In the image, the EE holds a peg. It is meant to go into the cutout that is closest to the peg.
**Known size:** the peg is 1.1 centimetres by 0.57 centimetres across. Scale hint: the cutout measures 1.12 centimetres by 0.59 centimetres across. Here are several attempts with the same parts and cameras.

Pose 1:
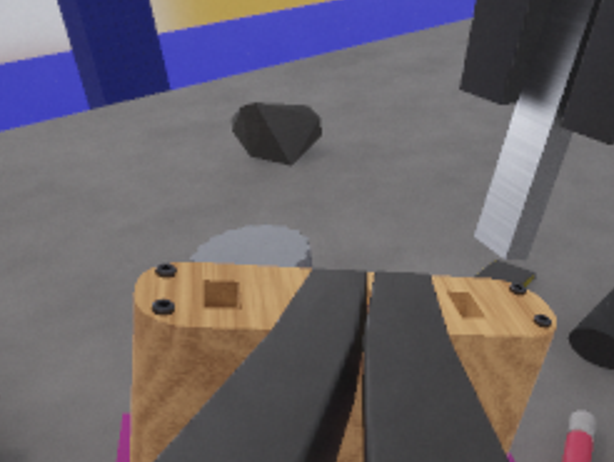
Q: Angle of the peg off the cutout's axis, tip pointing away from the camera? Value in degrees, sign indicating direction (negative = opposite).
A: -5
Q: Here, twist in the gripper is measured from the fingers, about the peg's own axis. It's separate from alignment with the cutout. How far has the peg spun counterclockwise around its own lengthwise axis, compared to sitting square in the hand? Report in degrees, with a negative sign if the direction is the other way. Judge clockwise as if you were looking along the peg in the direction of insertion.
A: -25
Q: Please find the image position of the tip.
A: [499, 248]
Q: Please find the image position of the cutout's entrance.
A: [466, 304]
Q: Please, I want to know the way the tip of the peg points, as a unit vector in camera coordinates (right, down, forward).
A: [-0.25, 0.89, 0.39]

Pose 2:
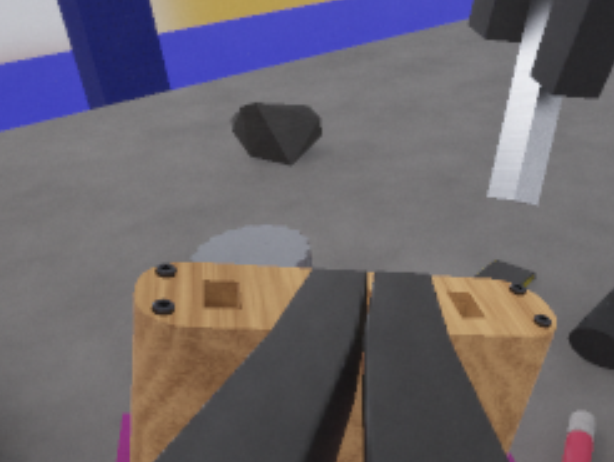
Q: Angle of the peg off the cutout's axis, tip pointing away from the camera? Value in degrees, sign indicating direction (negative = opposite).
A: -22
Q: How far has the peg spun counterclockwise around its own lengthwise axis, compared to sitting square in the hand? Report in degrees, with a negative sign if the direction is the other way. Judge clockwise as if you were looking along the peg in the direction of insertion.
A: -7
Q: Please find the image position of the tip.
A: [511, 201]
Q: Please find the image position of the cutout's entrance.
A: [466, 304]
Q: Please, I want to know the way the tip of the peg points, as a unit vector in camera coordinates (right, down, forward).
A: [-0.20, 0.97, 0.10]

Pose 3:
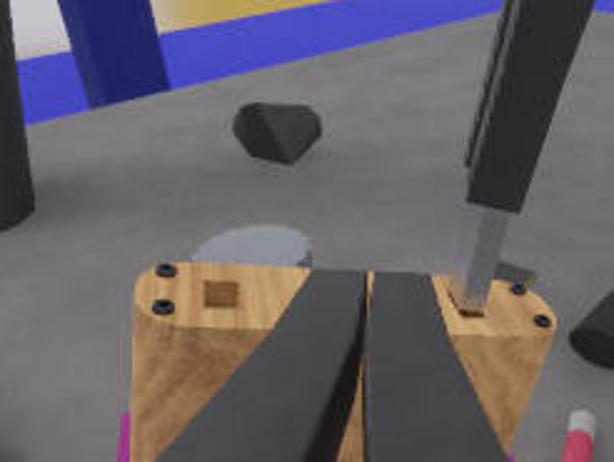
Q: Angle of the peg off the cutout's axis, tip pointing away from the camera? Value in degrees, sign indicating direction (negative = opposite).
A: -3
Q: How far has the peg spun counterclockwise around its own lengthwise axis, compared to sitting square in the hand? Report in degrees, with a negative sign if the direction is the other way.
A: 14
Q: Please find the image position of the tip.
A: [464, 298]
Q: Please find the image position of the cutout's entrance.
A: [466, 304]
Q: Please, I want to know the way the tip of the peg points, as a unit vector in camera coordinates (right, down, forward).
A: [-0.19, 0.89, 0.42]

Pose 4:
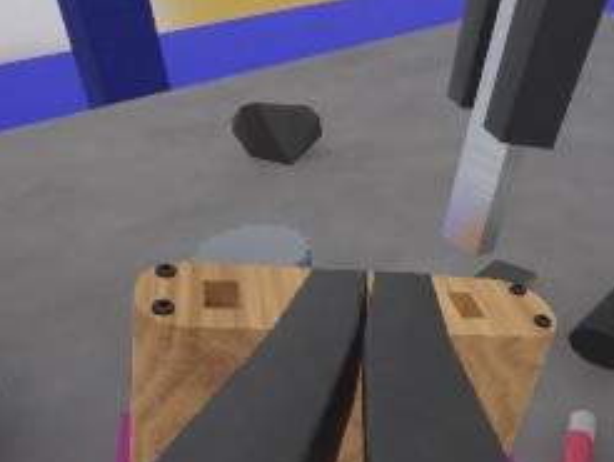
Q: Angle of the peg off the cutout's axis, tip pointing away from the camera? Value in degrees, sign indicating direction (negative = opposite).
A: 0
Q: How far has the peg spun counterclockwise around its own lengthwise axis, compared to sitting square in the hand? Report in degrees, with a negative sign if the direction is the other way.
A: 25
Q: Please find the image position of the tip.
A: [467, 243]
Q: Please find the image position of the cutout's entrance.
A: [466, 304]
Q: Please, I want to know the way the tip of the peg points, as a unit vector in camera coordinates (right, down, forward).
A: [-0.20, 0.87, 0.46]
